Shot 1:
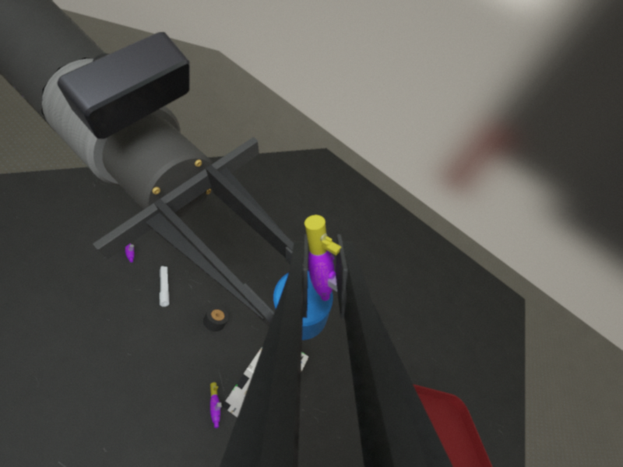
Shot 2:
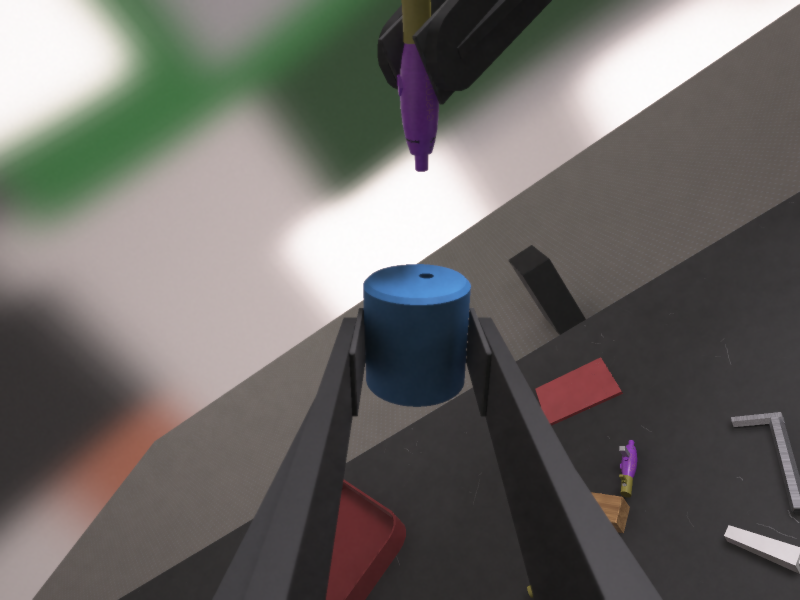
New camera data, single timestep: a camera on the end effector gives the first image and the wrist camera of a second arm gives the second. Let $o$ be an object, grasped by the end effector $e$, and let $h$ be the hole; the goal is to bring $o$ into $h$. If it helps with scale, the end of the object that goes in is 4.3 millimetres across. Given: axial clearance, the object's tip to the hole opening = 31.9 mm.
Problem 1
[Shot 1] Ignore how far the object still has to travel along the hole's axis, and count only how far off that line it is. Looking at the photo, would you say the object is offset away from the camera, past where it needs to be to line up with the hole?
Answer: No
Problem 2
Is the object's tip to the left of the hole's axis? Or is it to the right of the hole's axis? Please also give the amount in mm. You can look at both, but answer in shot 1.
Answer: right, 10.6 mm
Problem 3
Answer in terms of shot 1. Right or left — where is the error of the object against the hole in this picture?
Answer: Right
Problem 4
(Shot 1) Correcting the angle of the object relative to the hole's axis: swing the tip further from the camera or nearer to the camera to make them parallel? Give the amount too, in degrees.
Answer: further, 12°
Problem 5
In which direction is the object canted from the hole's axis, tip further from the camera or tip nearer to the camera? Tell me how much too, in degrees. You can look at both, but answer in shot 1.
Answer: nearer, 12°
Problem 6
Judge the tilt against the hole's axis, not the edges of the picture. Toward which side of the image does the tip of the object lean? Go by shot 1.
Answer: Right
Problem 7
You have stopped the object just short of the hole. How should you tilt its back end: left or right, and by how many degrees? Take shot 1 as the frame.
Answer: Right, 11°
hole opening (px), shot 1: [303, 303]
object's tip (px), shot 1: [325, 297]
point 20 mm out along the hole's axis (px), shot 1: [304, 291]
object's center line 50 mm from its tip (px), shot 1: [315, 223]
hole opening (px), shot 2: [426, 275]
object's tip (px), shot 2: [421, 169]
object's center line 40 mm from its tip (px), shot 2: [416, 23]
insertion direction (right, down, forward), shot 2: [0.00, 0.92, 0.39]
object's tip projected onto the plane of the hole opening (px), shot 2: [420, 264]
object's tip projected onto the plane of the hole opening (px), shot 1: [320, 315]
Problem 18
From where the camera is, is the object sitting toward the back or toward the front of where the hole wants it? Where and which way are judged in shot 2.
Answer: back
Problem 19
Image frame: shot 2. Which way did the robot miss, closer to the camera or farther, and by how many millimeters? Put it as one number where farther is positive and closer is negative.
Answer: +11.7 mm
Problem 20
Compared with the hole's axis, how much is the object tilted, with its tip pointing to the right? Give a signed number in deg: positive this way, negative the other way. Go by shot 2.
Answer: 3
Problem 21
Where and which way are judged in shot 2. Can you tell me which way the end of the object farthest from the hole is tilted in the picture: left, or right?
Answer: Left
